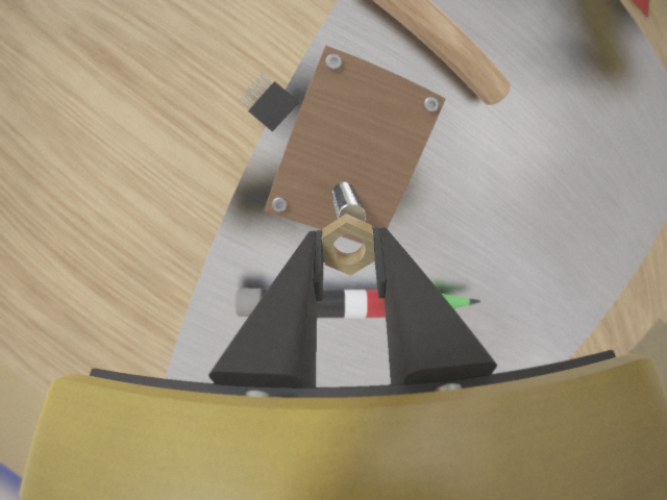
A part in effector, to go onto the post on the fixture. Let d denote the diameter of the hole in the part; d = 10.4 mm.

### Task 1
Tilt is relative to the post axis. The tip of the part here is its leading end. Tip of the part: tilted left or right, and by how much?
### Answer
Right by 5°
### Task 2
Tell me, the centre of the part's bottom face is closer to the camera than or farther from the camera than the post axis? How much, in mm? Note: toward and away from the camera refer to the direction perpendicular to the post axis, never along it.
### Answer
5.5 mm farther
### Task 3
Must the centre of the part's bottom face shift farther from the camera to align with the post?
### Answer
no
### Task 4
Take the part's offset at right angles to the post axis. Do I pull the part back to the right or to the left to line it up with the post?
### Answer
right
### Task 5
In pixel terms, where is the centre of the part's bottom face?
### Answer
x=348, y=239
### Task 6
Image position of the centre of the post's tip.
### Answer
x=352, y=217
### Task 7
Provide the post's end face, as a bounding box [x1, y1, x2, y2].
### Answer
[338, 203, 366, 230]
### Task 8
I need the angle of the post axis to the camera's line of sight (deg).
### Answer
21
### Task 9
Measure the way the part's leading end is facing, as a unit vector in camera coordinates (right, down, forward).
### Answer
[0.04, -0.43, 0.90]
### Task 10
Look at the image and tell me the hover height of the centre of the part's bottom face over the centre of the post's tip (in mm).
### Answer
4.3
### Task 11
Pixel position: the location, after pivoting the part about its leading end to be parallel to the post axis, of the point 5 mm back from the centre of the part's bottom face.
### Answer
x=349, y=245
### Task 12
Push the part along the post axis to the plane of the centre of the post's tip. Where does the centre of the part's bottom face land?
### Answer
x=346, y=234
